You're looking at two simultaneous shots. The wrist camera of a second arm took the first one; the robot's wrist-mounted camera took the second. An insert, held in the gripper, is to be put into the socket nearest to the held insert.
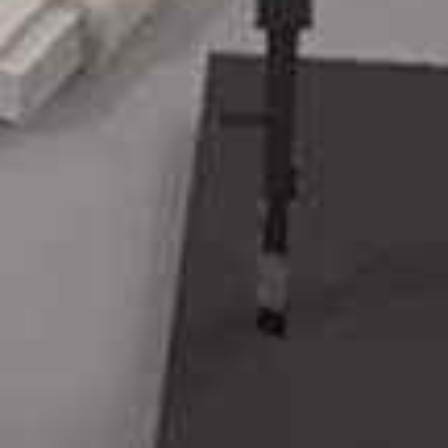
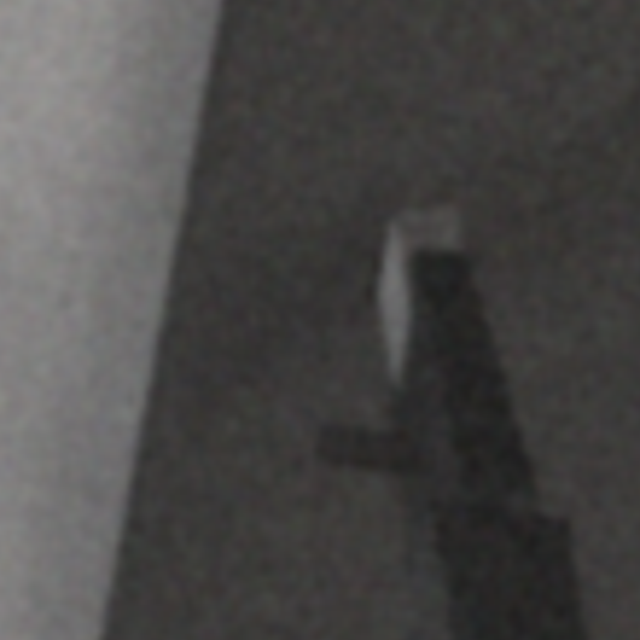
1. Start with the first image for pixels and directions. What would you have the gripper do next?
Twist the insert 2 degrees clockwise, as seen from its tail end. Move the insert 1 mm towards the camera. Then push it straight in.
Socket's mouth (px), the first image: (271, 320)
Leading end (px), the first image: (271, 295)
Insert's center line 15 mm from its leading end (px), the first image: (277, 164)
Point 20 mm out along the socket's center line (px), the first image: (278, 145)
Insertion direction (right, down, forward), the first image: [-0.04, 0.85, 0.53]
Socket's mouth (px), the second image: (407, 269)
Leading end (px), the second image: (414, 255)
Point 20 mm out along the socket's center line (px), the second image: (442, 475)
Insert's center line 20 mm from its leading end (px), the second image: (453, 457)
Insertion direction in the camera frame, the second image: [-0.02, -0.50, 0.87]
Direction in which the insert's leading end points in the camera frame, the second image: [-0.02, -0.49, 0.87]
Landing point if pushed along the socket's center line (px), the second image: (411, 238)
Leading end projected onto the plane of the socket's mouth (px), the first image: (270, 310)
